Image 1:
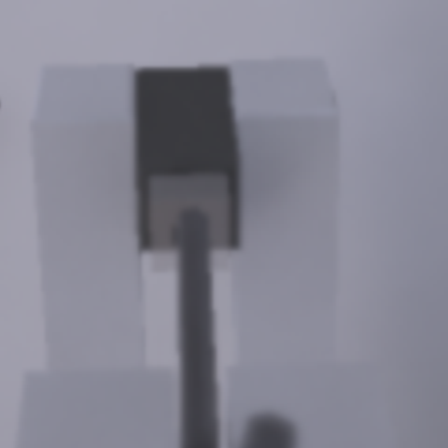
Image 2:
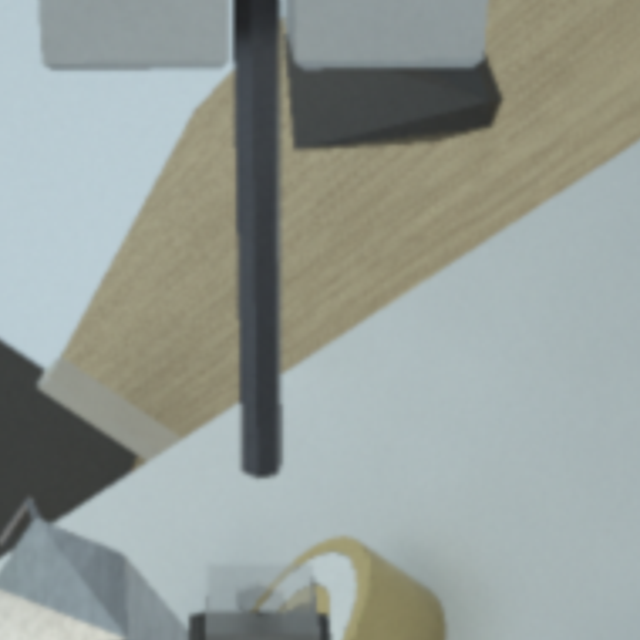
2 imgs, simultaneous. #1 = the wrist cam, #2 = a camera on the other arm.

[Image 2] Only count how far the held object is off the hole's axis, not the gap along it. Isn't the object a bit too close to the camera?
No
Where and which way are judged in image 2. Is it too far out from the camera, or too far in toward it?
Too far out from the camera, 6.5 mm.
